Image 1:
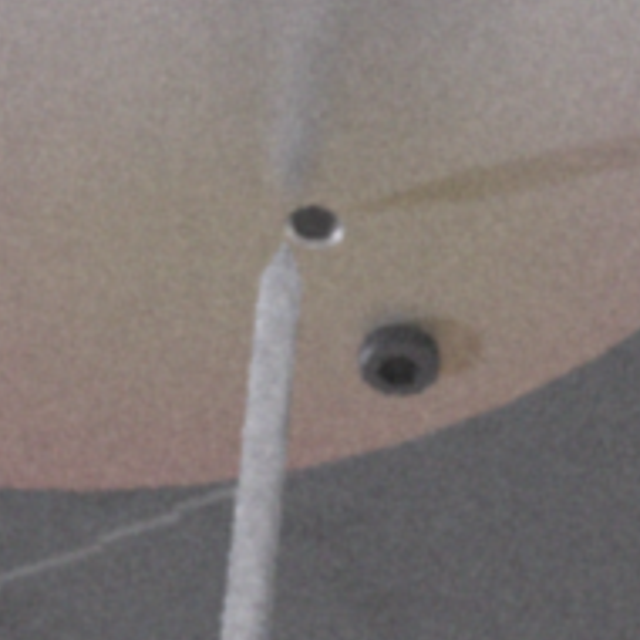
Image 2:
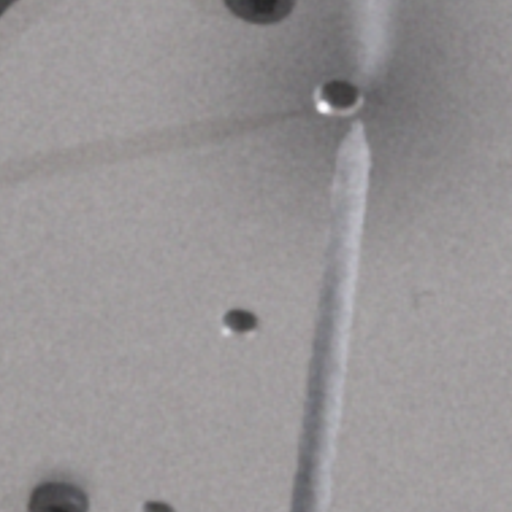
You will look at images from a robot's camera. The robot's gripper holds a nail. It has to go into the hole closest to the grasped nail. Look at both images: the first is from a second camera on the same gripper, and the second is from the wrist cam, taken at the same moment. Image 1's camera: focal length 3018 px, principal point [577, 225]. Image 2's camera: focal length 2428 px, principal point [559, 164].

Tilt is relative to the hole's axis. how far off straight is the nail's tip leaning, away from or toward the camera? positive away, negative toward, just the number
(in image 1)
+4°
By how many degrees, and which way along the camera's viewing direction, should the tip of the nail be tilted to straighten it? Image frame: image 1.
4° toward the camera
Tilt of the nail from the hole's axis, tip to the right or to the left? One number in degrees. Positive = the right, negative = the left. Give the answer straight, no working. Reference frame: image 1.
-1
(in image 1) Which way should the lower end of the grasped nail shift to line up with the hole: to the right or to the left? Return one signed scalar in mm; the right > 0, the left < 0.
1.4
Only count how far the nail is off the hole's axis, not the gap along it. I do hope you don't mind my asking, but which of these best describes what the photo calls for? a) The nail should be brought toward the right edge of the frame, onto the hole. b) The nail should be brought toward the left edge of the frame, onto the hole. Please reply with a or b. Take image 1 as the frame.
a
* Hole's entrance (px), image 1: [314, 227]
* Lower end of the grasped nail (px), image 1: [285, 244]
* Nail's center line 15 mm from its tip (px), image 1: [266, 427]
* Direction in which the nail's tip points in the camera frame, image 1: [-0.02, -0.61, 0.79]
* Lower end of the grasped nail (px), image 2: [357, 120]
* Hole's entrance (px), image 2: [338, 98]
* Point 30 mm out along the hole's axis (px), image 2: [296, 445]
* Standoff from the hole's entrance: 1.8 mm
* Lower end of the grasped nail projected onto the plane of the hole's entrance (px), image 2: [359, 102]
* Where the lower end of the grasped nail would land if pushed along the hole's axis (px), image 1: [287, 222]
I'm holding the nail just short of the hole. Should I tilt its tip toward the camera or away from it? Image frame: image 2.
Away from the camera.
